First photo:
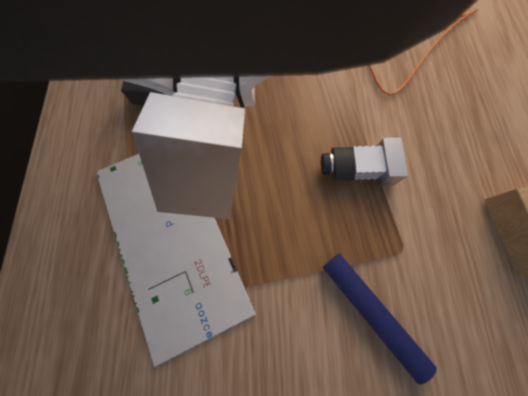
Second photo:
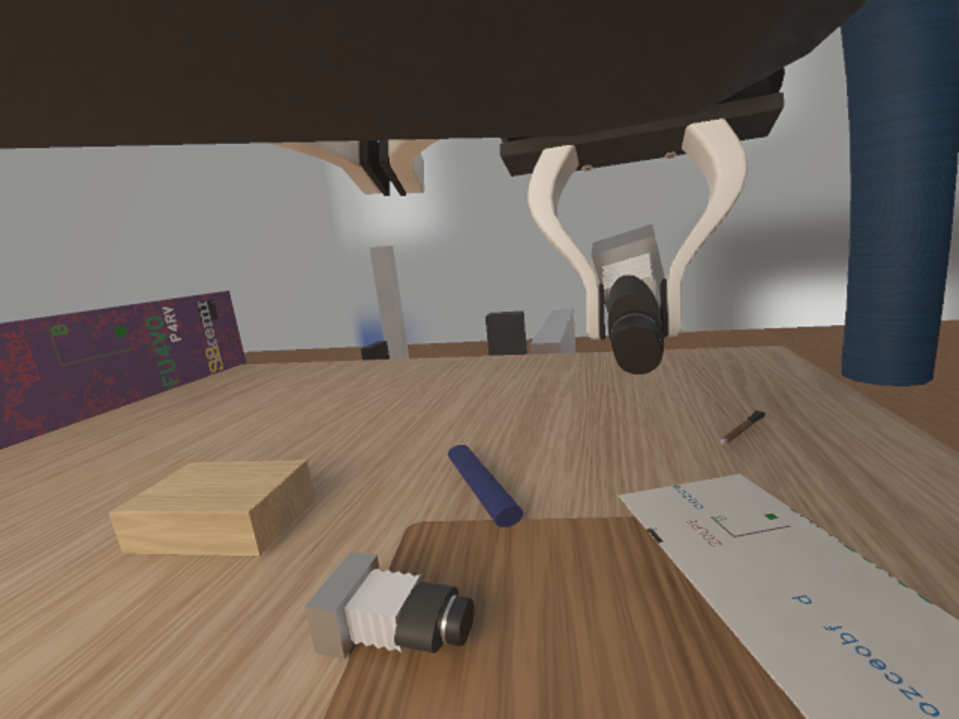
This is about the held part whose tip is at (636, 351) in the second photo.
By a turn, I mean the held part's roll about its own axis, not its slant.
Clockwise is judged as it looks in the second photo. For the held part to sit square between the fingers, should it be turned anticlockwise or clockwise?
clockwise
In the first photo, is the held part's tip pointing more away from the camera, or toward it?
away
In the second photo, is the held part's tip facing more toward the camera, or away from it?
toward
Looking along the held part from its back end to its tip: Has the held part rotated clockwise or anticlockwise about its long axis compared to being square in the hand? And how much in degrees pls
clockwise, 13°
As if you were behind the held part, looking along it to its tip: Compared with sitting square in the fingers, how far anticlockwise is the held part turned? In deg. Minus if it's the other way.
-13
